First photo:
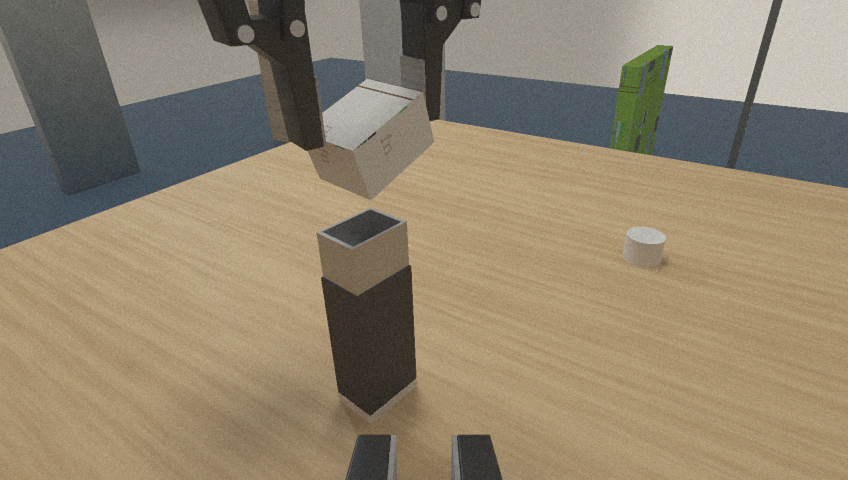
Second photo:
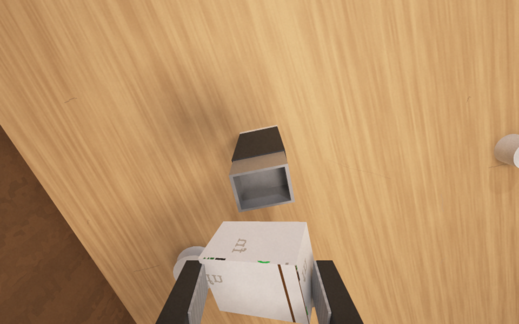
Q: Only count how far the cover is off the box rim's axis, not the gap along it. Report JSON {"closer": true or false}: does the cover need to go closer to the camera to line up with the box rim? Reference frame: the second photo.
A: {"closer": true}
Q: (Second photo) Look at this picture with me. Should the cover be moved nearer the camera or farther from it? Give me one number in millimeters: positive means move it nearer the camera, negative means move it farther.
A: +12.4 mm
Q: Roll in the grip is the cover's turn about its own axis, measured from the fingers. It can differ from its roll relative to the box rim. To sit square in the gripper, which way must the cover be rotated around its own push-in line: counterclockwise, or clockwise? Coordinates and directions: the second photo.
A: It must be rotated clockwise, by 14.0 degrees.
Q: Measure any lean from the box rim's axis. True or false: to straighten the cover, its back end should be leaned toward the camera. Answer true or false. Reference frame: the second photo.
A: true
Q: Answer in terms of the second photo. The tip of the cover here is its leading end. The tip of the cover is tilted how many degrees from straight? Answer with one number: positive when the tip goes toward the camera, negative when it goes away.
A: +6.5°
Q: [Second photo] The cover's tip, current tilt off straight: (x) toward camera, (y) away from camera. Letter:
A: x
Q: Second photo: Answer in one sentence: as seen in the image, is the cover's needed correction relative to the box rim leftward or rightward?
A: Its needed correction is leftward.
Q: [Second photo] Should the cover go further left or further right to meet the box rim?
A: left
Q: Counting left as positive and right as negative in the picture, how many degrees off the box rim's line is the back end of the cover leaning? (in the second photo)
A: 18.4°
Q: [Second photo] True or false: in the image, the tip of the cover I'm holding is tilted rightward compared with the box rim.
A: True
